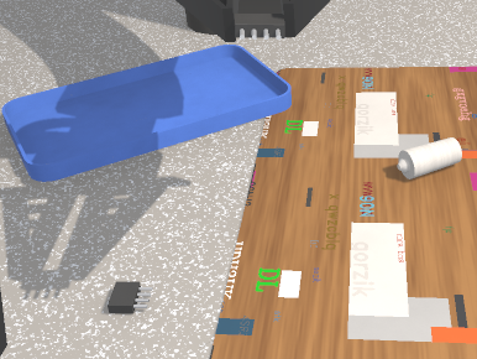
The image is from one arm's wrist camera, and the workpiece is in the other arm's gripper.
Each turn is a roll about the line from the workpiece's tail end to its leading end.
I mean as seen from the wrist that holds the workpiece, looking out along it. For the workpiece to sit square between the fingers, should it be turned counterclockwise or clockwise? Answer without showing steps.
clockwise
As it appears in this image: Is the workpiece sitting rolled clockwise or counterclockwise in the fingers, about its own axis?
clockwise
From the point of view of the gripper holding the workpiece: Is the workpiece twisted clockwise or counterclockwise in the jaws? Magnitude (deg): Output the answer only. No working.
counterclockwise, 6°
